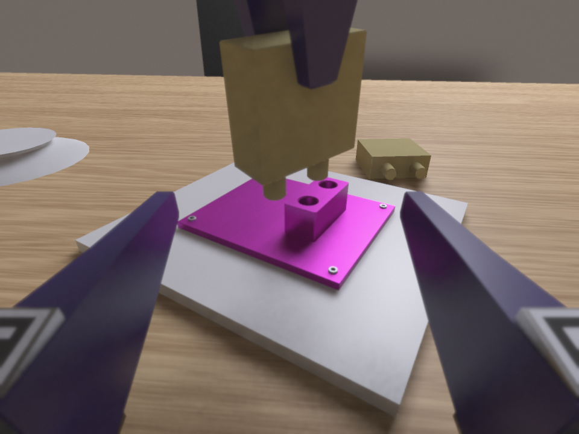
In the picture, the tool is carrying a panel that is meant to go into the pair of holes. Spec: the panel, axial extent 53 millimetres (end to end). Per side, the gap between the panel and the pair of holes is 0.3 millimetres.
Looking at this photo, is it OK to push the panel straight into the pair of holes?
Not yet. Swing the panel's upper end 7° to the far side, pivoting on its tip. Twist it 20° counterclockwise, as seen from its upper end. Move the panel 9.7 mm right and 33.7 mm to the far side. Then slide it straight in.
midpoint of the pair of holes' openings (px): (318, 192)
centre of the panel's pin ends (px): (297, 185)
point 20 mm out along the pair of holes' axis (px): (320, 154)
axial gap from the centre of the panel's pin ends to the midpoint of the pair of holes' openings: 19.0 mm
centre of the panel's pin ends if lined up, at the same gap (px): (320, 156)
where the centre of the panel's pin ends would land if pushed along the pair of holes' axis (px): (296, 226)
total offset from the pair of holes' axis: 35.0 mm
